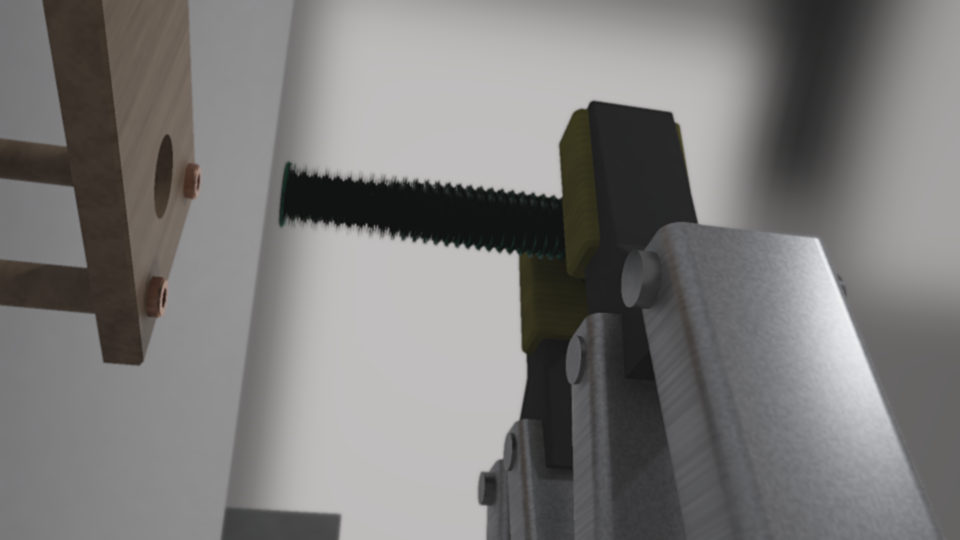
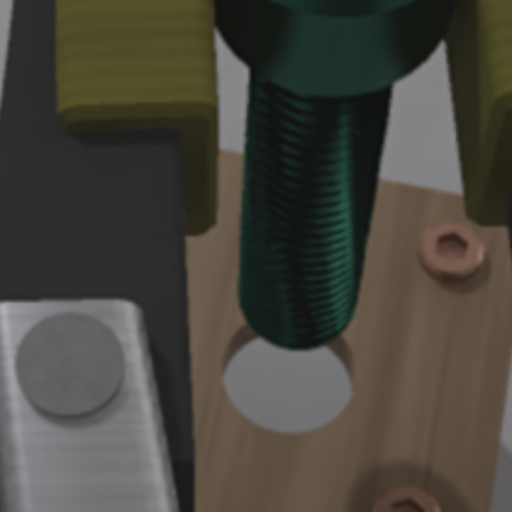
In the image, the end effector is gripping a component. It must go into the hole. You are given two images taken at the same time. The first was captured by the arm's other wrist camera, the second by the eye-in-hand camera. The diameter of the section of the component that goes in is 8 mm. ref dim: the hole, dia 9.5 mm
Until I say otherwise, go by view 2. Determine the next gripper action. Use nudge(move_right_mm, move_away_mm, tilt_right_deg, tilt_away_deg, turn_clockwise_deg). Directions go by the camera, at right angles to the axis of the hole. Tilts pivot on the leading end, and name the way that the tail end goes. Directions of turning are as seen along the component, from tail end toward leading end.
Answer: nudge(-0.1, 0.5, 0, 0, 0)
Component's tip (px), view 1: [282, 194]
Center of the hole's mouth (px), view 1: [163, 176]
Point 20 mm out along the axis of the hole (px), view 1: [344, 198]
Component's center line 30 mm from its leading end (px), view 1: [536, 225]
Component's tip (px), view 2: [297, 298]
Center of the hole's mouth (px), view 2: [288, 370]
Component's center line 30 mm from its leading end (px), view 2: [322, 60]
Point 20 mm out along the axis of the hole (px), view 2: [301, 244]
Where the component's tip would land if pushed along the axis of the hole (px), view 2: [289, 376]
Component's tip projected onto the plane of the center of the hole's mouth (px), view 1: [163, 180]
